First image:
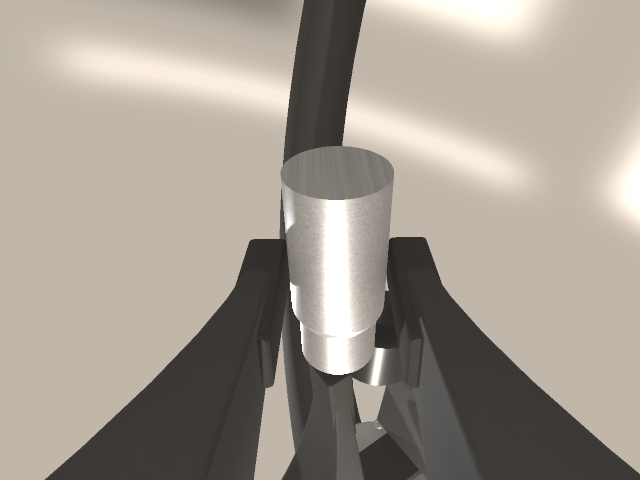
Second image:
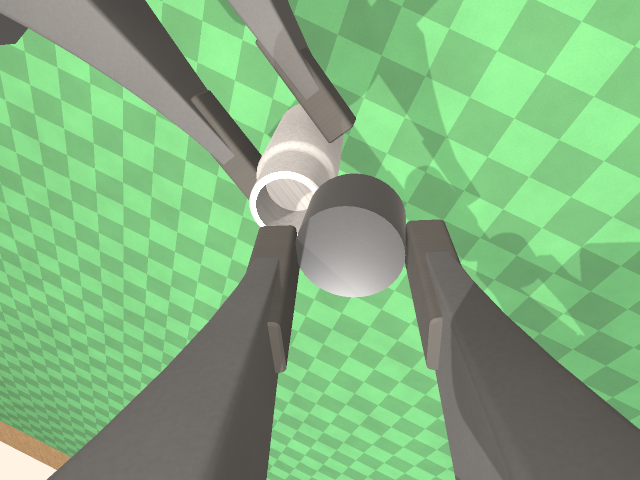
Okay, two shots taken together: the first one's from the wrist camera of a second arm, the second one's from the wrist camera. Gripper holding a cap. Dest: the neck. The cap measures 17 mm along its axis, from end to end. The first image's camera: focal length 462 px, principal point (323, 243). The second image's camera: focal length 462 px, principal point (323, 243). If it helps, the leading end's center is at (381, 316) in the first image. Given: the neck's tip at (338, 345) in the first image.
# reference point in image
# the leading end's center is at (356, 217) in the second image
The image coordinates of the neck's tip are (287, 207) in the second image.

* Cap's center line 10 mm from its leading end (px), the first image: (377, 338)
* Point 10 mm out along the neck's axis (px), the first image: (338, 367)
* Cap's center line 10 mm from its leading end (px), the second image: (352, 238)
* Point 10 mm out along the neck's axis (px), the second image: (281, 226)
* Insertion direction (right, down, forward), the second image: [0.09, -0.54, 0.84]
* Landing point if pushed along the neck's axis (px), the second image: (356, 215)
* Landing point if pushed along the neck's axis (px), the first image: (381, 313)
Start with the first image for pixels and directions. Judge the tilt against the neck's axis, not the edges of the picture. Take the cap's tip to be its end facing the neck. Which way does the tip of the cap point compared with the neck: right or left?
Right
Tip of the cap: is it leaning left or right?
Right.
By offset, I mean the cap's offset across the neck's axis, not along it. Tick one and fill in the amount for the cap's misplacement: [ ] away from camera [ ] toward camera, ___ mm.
Away from camera, 14 mm
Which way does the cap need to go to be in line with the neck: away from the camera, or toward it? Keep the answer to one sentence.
It needs to go toward the camera.
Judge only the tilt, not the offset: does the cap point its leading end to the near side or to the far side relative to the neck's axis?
Far side
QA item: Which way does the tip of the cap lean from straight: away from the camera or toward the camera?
The tip leans 2° away from the camera.
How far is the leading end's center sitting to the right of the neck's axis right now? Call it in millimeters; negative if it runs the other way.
13
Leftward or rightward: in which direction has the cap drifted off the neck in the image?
Rightward
